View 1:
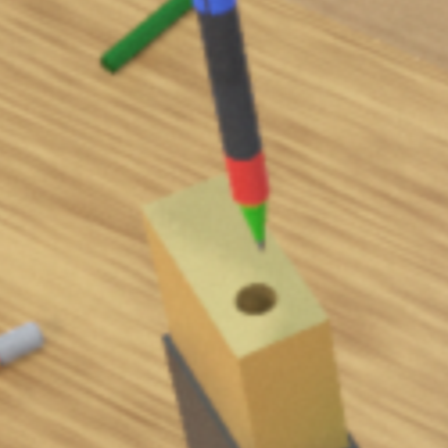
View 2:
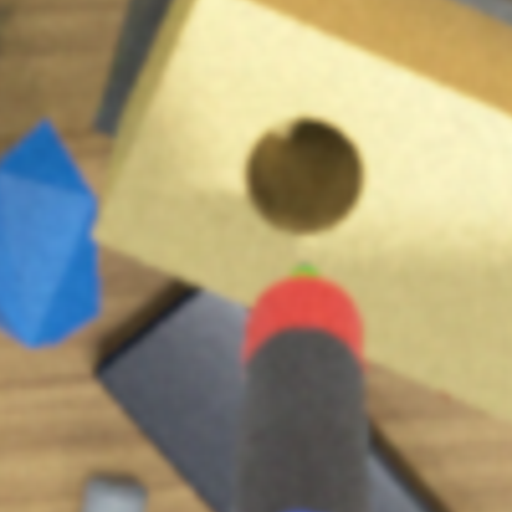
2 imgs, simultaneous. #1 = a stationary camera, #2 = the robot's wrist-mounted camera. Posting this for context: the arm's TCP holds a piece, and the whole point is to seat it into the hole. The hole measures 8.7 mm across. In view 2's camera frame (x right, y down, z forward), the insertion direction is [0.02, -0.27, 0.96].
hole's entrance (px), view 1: [256, 299]
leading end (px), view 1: [262, 252]
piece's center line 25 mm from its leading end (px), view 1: [246, 165]
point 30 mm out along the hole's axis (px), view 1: [236, 197]
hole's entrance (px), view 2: [304, 175]
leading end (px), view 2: [305, 266]
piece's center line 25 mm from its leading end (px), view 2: [304, 362]
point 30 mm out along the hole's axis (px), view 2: [303, 278]
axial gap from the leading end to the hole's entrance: 10.6 mm
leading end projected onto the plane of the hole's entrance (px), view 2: [306, 231]
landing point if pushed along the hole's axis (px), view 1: [268, 286]
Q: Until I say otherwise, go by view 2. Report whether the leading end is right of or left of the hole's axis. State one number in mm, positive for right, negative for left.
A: 0.1
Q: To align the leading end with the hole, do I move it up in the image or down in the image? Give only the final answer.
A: up
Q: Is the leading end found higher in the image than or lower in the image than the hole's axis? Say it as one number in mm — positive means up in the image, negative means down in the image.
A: -4.0
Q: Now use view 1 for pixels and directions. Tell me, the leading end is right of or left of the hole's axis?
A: right
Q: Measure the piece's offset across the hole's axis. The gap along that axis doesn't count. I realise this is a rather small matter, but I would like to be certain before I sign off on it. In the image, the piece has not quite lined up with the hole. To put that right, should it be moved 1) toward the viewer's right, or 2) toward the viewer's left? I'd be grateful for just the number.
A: 2
